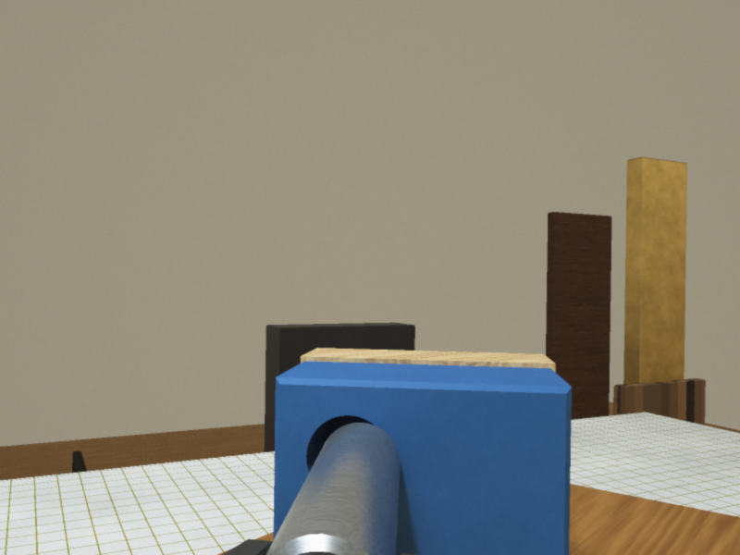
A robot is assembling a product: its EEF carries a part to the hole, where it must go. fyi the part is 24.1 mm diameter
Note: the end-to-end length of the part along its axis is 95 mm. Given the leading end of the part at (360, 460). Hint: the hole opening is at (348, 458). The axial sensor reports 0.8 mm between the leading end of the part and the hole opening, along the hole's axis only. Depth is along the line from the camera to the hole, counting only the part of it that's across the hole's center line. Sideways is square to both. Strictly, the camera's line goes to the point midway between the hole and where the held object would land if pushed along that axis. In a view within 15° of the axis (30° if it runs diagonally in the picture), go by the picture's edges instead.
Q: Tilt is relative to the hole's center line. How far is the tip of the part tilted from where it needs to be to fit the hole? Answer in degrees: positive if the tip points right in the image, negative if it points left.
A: -2.9°
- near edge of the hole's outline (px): (368, 420)
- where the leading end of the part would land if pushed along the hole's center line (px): (360, 460)
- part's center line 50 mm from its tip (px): (344, 517)
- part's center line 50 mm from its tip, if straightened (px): (331, 518)

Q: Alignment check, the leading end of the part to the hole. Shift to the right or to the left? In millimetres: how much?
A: left, 3.6 mm

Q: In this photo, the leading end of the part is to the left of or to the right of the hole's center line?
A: right

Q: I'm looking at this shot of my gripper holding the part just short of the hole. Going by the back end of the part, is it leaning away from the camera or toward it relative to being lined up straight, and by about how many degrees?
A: Toward the camera, 1.8°

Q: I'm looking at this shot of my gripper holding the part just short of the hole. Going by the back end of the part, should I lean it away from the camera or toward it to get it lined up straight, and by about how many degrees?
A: Away from the camera, 1.8°
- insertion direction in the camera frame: [0.12, 0.00, 0.99]
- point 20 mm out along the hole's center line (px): (337, 477)
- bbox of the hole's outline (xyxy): [306, 415, 390, 500]
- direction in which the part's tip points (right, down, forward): [0.06, 0.00, 1.00]
